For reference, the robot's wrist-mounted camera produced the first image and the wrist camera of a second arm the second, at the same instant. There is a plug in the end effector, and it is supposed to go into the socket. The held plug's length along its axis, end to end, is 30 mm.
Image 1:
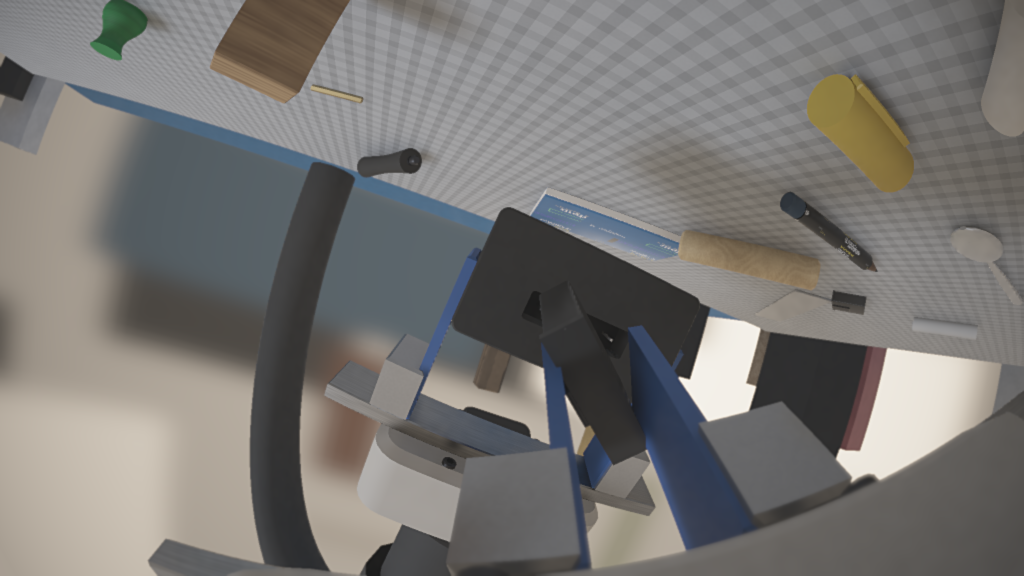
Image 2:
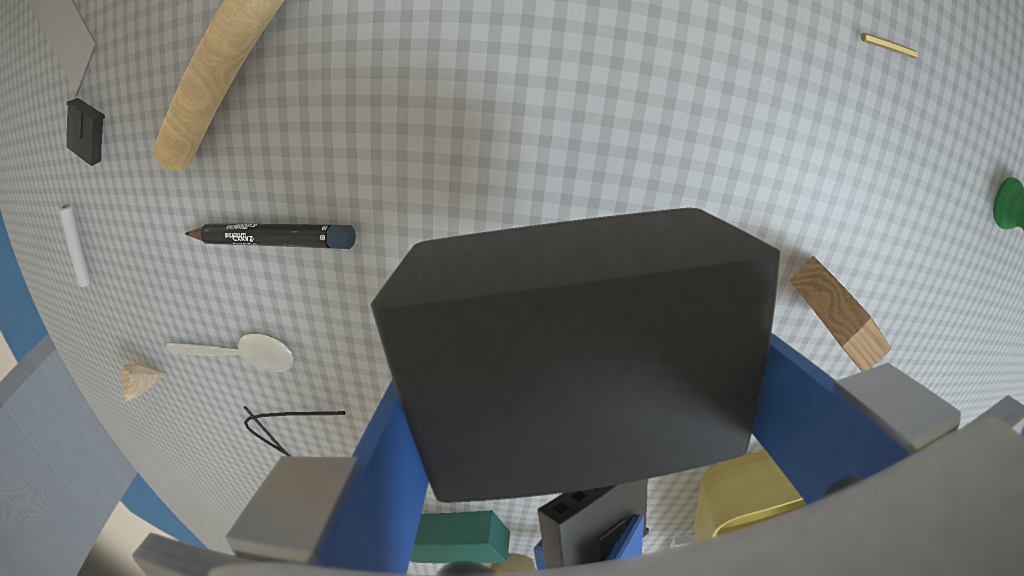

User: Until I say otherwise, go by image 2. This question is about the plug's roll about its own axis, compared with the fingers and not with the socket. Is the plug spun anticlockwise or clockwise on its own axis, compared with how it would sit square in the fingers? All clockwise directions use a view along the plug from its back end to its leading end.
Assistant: Anticlockwise

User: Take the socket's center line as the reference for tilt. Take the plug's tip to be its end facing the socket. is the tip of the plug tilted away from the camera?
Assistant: yes

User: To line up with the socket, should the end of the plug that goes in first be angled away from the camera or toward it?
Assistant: toward

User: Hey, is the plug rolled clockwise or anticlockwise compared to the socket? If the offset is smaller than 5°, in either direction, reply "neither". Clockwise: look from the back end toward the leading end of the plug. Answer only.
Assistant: Clockwise

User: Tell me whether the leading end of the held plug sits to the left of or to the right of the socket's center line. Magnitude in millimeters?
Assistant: 1.7 mm right

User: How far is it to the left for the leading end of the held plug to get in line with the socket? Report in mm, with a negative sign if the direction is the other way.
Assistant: +1.7

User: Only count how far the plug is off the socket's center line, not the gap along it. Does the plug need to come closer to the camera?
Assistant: No.
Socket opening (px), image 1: (578, 326)
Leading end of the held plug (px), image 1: (582, 340)
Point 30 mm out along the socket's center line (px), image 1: (603, 353)
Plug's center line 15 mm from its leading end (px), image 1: (590, 366)
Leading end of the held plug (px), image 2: (596, 484)
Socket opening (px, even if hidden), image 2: (587, 439)
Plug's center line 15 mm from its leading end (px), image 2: (598, 524)
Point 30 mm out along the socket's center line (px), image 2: (590, 514)
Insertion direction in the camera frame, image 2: [-0.14, -0.93, -0.35]
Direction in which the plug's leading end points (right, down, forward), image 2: [-0.14, -0.97, -0.19]
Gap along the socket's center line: 15.7 mm
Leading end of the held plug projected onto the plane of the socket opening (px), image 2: (595, 441)
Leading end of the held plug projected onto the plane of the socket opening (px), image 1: (571, 327)

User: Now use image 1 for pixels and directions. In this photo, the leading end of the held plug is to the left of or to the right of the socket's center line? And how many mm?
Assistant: 1.9 mm left

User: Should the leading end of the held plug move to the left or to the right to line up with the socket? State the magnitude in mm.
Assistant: 1.9 mm right

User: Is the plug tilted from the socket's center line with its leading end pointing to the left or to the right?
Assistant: Right
